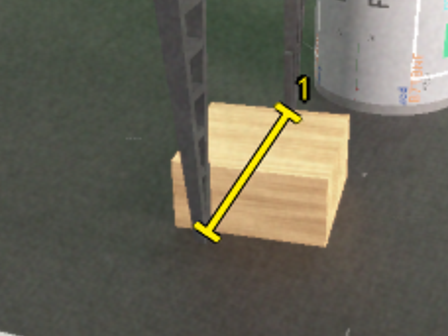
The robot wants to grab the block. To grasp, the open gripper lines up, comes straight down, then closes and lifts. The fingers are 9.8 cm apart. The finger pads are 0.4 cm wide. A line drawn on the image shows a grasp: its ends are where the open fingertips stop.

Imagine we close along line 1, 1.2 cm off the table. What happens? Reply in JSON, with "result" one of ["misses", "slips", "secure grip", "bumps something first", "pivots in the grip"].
{"result": "secure grip"}
